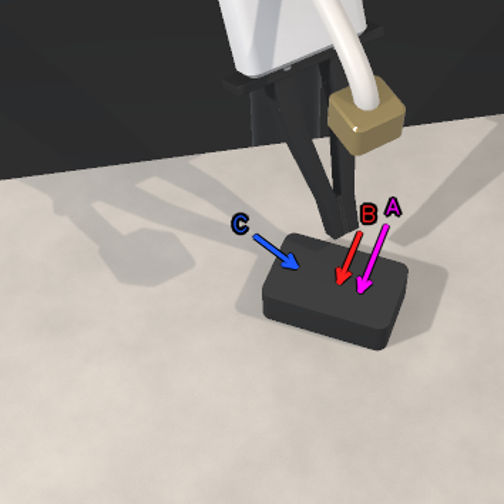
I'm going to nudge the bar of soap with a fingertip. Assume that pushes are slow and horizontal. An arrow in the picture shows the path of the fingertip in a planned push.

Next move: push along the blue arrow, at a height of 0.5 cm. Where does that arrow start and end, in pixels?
From [255, 236] to [295, 266]

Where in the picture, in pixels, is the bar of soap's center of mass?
[335, 290]

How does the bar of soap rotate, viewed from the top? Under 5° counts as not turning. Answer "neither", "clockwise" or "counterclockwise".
neither
